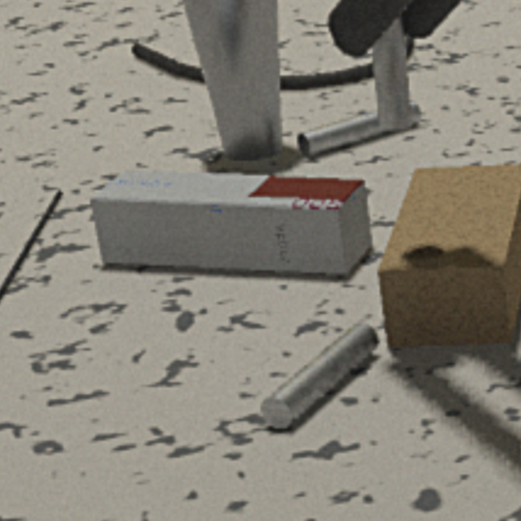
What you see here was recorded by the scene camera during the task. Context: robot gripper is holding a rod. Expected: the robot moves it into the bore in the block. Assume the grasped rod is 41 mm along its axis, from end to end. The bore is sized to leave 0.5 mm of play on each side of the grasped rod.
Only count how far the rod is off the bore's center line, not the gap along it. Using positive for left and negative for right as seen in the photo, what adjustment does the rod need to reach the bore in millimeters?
-3.7 mm
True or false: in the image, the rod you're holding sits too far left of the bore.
True
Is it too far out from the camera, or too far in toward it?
Too far out from the camera, 7.5 mm.
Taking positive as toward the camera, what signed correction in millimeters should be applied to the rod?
+7.5 mm
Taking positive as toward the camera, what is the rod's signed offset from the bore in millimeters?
-7.5 mm
